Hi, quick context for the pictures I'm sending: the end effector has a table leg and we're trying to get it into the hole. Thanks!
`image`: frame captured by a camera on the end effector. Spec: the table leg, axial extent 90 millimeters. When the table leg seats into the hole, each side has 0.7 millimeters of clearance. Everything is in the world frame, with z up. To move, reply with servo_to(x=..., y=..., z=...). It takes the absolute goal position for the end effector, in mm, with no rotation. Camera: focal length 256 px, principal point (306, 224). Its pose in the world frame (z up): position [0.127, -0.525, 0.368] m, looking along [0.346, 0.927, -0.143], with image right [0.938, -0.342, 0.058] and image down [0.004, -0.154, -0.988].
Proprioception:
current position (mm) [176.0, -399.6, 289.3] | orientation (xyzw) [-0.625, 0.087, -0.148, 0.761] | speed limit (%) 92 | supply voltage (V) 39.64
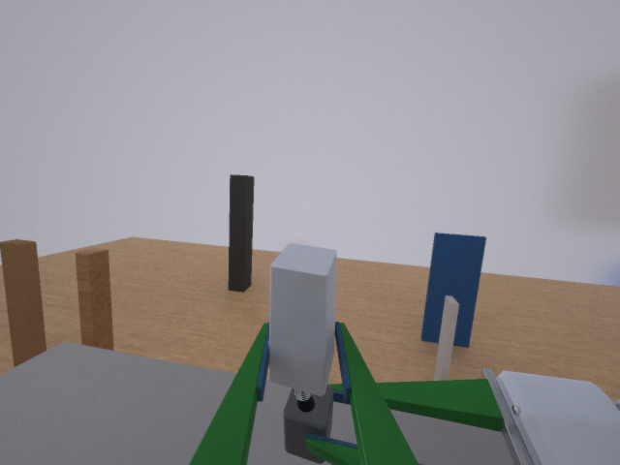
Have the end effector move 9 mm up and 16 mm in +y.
servo_to(x=176.0, y=-383.6, z=298.3)

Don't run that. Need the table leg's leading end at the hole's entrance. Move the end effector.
servo_to(x=183.2, y=-388.9, z=271.8)
